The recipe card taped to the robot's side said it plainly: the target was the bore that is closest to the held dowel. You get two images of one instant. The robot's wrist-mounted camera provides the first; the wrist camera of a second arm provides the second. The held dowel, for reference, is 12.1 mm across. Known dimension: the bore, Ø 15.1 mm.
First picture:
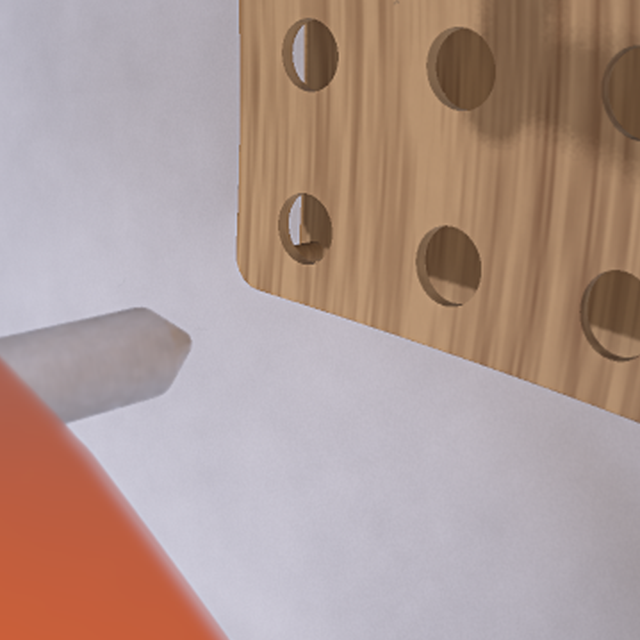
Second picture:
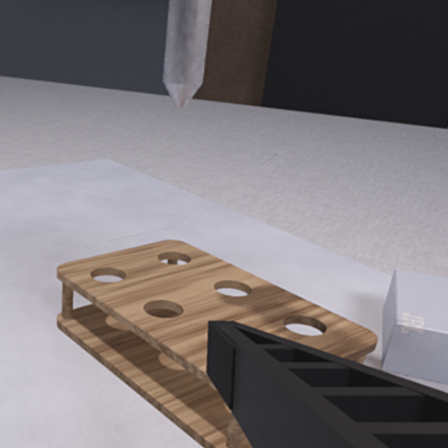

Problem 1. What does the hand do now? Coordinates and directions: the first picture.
It's lined up and straight, so slide it straight in.

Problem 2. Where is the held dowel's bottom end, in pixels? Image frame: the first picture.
[184, 342]

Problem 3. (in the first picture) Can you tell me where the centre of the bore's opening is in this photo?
[448, 266]

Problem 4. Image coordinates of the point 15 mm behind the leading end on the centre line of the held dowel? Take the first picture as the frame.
[101, 363]

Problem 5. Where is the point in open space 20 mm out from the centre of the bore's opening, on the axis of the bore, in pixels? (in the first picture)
[392, 281]

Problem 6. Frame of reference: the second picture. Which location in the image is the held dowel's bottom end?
[180, 106]

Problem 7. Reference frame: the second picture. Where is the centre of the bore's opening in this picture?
[163, 308]

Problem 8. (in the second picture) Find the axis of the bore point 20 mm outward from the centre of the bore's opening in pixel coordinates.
[168, 259]

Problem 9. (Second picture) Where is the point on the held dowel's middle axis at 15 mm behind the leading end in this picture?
[185, 54]

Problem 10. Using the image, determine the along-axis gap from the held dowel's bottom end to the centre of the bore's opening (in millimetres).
71.7 mm

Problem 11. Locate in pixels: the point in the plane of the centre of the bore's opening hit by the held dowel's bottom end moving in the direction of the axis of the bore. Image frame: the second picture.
[161, 309]

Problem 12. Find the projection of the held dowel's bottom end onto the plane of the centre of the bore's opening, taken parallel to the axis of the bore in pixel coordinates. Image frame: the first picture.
[447, 271]
